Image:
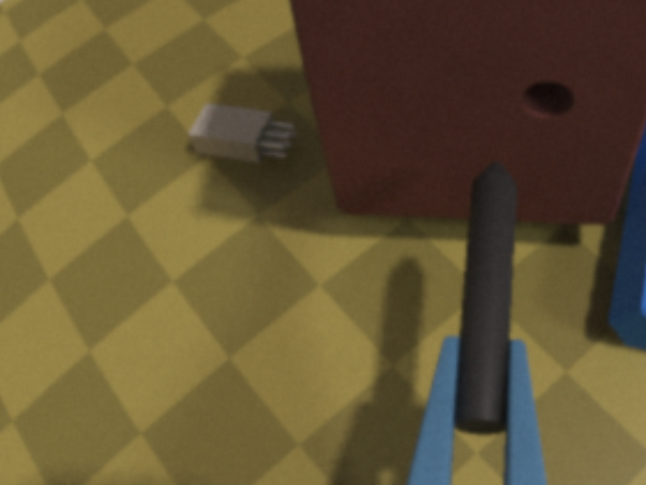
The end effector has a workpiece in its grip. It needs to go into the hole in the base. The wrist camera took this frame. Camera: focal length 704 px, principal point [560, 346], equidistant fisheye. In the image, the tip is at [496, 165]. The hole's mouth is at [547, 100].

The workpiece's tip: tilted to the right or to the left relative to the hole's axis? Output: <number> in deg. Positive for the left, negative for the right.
-1

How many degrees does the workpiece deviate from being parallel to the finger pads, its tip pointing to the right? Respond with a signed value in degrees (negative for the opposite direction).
0

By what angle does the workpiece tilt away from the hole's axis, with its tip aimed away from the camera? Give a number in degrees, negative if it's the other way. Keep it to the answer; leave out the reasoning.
0

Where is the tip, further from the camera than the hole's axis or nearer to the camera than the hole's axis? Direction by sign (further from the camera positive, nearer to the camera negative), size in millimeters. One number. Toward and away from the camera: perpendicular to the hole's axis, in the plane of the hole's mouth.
10

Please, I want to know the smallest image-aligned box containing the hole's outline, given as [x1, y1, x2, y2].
[520, 81, 574, 117]

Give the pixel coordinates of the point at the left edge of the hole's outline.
[520, 99]

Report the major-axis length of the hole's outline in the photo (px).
54

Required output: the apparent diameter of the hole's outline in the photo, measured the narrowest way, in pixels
36

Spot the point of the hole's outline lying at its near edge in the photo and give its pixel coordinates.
[548, 81]

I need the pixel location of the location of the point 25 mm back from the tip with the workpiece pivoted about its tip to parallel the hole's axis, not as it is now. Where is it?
[490, 281]

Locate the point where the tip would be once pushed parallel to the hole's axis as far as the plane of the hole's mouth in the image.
[497, 135]

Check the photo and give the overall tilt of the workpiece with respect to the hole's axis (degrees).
1
